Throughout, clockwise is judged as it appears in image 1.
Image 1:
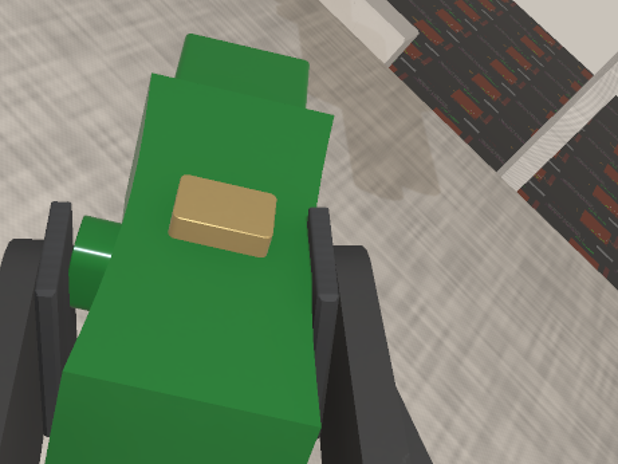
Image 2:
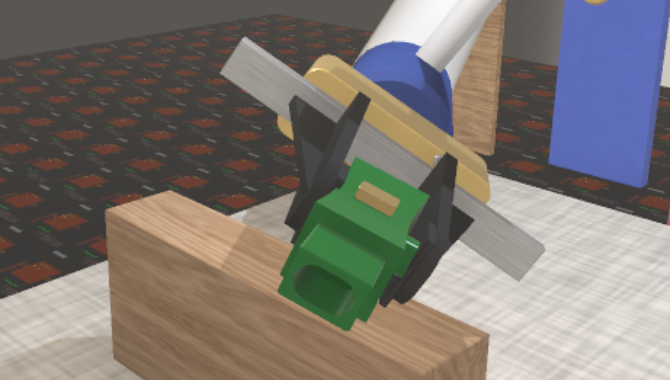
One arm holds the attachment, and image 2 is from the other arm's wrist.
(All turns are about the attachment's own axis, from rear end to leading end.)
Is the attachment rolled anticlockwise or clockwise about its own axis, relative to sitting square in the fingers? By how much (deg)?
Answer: Clockwise, 9 deg
